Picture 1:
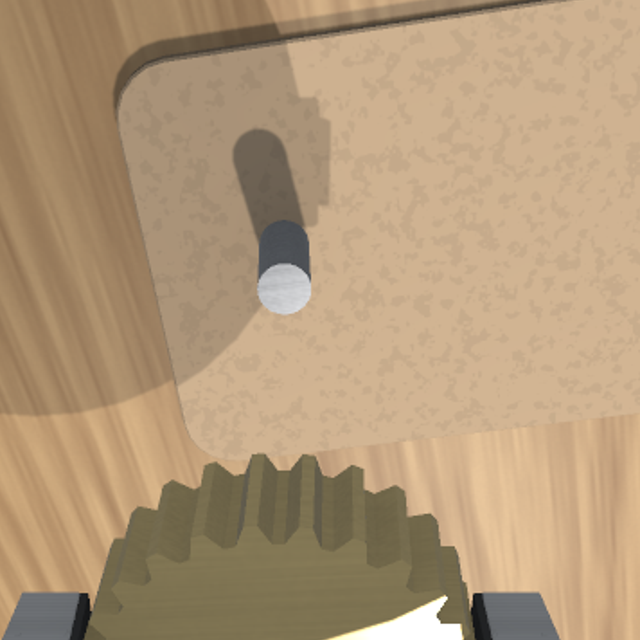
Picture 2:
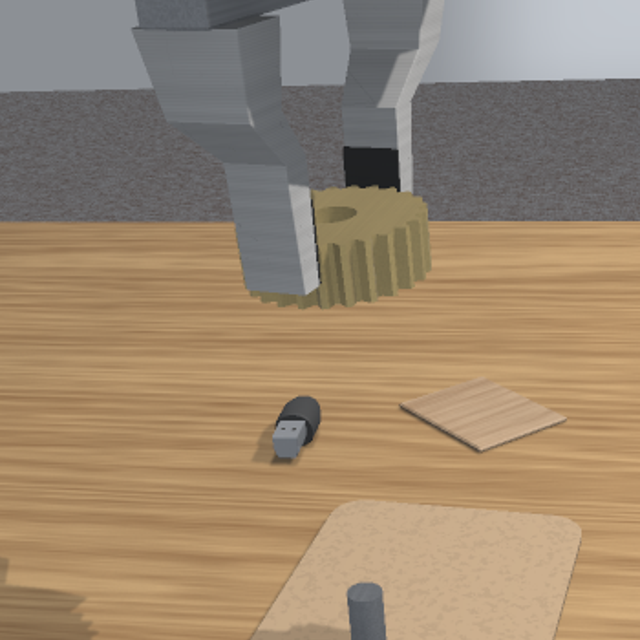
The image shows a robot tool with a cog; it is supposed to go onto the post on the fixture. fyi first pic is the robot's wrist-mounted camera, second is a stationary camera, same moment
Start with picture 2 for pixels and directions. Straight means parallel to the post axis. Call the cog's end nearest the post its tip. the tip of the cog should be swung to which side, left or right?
left

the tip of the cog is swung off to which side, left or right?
right

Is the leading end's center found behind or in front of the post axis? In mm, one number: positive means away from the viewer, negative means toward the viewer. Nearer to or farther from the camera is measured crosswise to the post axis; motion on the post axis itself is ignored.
-0.6
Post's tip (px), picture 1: [284, 289]
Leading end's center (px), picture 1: [283, 609]
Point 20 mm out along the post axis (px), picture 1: [284, 351]
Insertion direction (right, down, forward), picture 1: [0.00, -0.60, 0.80]
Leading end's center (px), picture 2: [338, 273]
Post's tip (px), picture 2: [364, 591]
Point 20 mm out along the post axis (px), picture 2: [357, 514]
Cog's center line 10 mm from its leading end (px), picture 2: [331, 220]
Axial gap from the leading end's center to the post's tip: 72.9 mm
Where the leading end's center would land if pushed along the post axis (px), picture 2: [367, 593]
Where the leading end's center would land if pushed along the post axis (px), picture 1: [282, 294]

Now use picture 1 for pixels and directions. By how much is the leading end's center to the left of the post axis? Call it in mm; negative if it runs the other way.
0.3
